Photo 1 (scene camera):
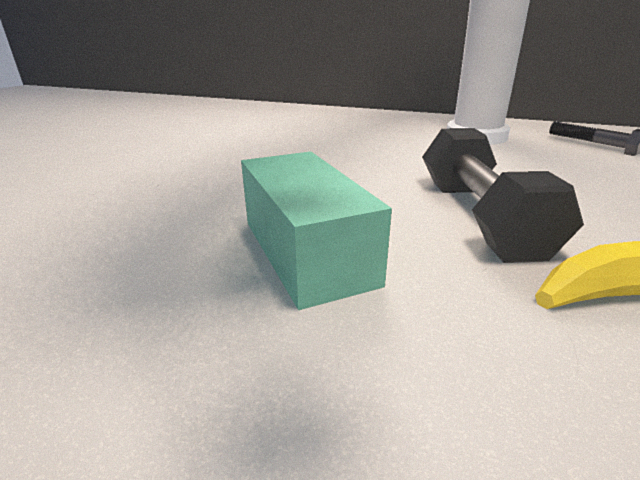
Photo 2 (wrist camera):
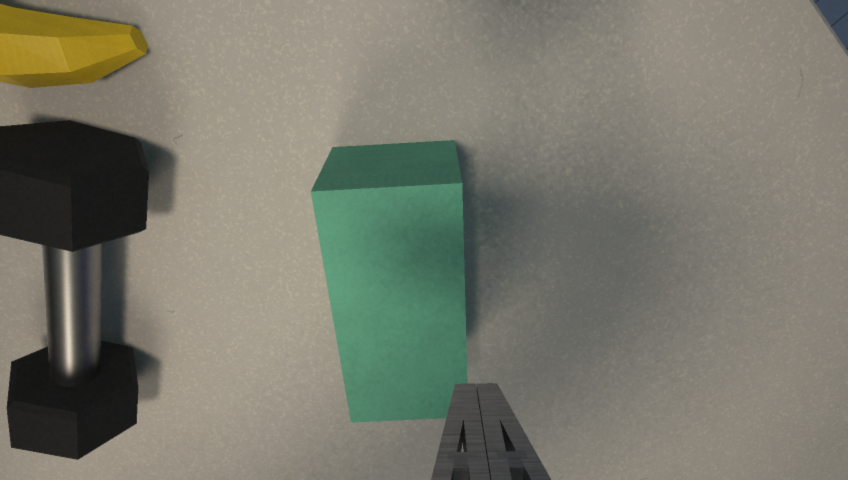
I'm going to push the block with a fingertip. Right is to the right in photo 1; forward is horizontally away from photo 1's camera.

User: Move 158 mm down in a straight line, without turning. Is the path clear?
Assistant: No
